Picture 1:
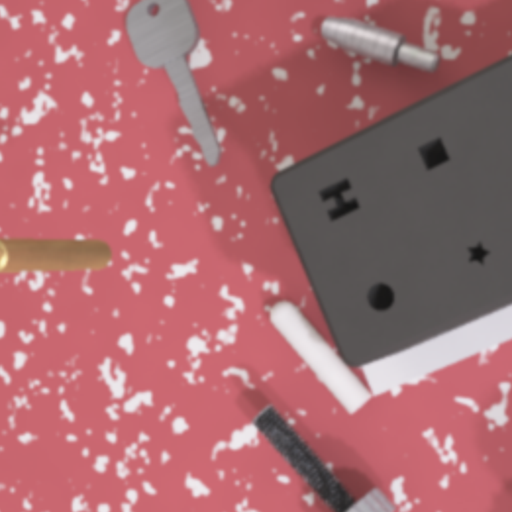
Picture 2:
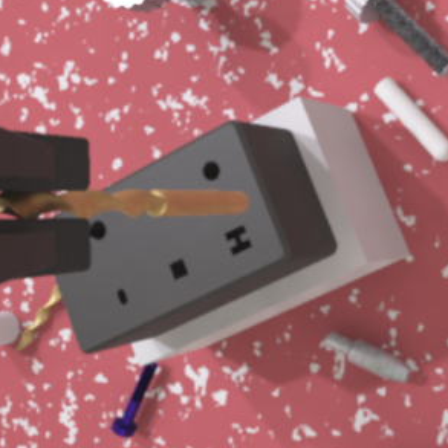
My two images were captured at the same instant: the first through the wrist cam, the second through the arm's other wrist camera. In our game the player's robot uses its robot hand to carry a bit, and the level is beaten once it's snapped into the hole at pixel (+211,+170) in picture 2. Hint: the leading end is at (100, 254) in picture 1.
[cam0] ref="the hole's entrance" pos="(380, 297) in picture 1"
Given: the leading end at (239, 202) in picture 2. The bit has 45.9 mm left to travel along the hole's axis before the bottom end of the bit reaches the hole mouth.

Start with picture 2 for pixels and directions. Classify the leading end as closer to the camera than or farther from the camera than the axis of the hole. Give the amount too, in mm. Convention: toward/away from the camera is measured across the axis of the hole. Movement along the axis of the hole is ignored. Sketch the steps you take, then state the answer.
Picture 2: leading end at (239, 202), hole at (211, 170)
Picture 1: leading end at (100, 254), hole at (380, 297)
Let g be the gap along the axis, d the offset away from picture 2's camera, and s the offset downward in picture 2
s ≈ 7.6 mm
In picture 2 it looks -6.3 mm out along the axis: 0.54 g + 0.84 d - 0.02 s = -6.3
In picture 1 it looks 45.7 mm out along the axis: 0.28 g - 0.94 d - 0.19 s = 45.7
Solving: g = 45.5 mm, d = -36.6 mm
Answer: 36.6 mm closer
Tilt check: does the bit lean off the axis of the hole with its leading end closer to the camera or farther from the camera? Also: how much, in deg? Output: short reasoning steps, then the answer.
Leading end at (239, 202)
50 mm back along its center line: (78, 204)
If it were straight, that would be at (78, 204)
The difference has a component of 0.0 px farther from the camera
At about 5.09 px/mm, that's 0.0 / 5.09 = 0.0 mm
Its tail end leans asin(0.0 / 50) = 0° that way
Answer: 0°
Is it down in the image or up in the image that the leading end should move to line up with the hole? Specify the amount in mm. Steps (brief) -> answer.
Leading end at (239, 202), hole at (211, 170)
Gap along the axis ≈ 45.9 mm
Pushed straight in, it lands at (328, 201)
Its miss has a component of 27.5 px down in the image
Scale that way ≈ 3.63 px/mm
Offset = 27.5 / 3.63 = 7.6 mm
Answer: 7.6 mm up
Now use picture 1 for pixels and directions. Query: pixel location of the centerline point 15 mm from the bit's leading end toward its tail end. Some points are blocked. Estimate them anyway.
(50, 255)
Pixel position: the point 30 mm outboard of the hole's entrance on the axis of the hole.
(333, 304)
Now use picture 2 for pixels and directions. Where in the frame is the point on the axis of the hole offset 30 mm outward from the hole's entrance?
(144, 167)
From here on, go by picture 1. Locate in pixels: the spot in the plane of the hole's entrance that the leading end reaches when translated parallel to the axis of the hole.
(214, 253)
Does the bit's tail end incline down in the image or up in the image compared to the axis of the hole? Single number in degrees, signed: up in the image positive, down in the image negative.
0
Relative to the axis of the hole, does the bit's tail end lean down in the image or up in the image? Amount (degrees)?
0°
